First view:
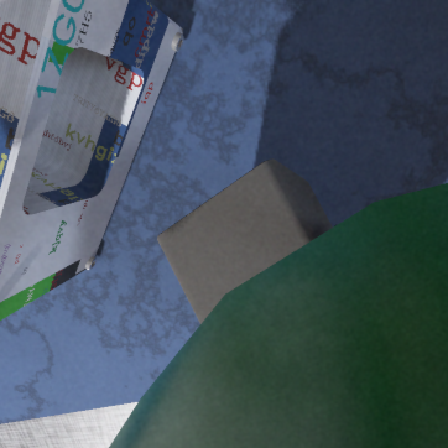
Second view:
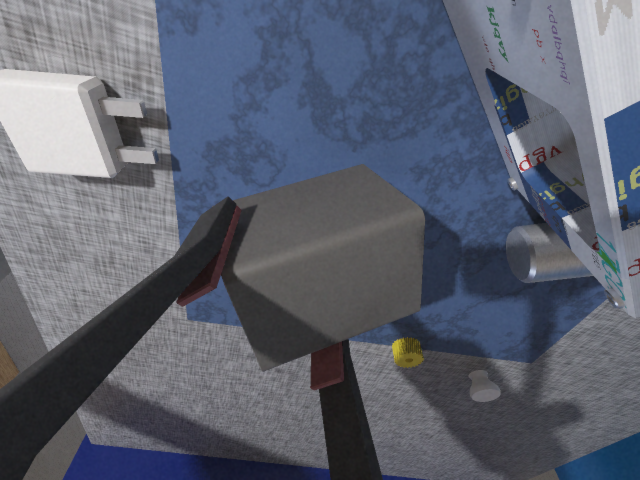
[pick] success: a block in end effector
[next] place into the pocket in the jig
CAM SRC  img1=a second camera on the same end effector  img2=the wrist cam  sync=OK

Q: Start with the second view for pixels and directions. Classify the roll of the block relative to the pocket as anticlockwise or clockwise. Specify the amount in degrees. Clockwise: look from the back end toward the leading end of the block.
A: clockwise, 1 degree
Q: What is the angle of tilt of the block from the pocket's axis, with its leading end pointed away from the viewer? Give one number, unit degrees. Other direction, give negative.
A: 34
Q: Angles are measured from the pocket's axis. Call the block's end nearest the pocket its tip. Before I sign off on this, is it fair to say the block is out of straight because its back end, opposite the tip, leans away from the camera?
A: No
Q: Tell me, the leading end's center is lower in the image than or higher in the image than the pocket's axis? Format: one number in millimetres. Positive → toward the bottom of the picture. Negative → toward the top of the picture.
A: 1.6
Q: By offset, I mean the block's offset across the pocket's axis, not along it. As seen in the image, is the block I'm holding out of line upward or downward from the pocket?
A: downward
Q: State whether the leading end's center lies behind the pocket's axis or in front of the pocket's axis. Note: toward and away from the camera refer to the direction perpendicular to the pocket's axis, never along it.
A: behind
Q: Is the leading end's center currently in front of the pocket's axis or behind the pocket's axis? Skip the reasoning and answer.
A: behind
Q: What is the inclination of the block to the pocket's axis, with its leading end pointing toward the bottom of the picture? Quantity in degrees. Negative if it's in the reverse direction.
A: 8
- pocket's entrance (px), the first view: (89, 137)
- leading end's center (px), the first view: (238, 207)
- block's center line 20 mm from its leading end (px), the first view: (263, 254)
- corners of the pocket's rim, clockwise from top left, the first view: (70, 42), (147, 71), (101, 194), (18, 218)
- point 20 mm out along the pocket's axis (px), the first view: (140, 166)
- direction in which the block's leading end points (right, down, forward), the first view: [-0.46, -0.88, 0.06]
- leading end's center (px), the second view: (389, 235)
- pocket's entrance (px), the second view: (537, 155)
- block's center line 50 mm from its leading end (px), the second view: (273, 273)
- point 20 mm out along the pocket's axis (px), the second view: (478, 185)
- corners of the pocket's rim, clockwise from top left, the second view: (481, 64), (570, 116), (602, 260), (521, 176)
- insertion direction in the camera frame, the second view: [0.81, -0.44, -0.38]
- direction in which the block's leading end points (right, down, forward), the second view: [0.94, -0.30, 0.19]
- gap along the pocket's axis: 57.4 mm
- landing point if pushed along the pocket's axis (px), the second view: (536, 161)
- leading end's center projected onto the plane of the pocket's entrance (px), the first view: (97, 126)
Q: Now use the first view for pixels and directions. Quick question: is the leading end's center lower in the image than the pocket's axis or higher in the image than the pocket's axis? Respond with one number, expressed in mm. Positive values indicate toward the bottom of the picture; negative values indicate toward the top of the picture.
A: -4.8
